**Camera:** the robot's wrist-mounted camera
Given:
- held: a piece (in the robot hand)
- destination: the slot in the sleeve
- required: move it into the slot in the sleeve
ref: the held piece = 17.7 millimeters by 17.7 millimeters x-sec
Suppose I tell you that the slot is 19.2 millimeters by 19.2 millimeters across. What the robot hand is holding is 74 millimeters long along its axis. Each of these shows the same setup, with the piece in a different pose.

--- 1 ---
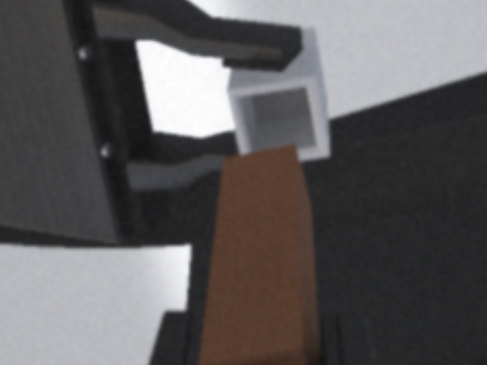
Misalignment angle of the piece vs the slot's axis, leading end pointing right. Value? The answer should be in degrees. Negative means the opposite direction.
-2
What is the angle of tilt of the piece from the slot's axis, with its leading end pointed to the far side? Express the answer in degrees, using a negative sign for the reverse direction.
0
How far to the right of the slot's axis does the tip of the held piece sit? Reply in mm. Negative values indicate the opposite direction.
-1.6
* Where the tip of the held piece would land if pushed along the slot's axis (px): (273, 117)

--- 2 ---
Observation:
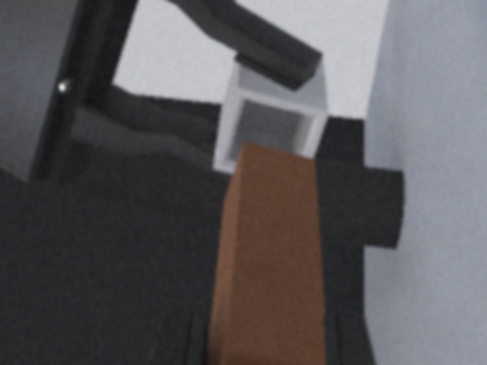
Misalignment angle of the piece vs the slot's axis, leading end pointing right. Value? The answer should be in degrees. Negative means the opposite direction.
0
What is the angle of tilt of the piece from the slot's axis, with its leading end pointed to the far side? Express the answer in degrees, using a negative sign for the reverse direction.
0
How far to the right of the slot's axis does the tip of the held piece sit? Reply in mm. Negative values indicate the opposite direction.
-0.1
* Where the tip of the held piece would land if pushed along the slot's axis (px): (270, 134)

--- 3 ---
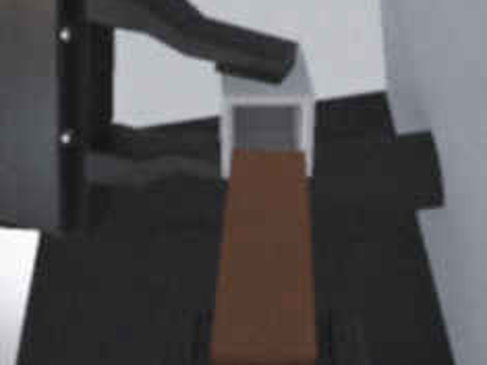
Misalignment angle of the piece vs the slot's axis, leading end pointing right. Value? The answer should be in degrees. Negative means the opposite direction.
4
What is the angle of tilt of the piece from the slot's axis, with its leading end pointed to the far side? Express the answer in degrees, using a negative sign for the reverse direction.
1
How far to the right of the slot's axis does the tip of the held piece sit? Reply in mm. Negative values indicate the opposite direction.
-1.5
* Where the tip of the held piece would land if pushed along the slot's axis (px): (260, 123)
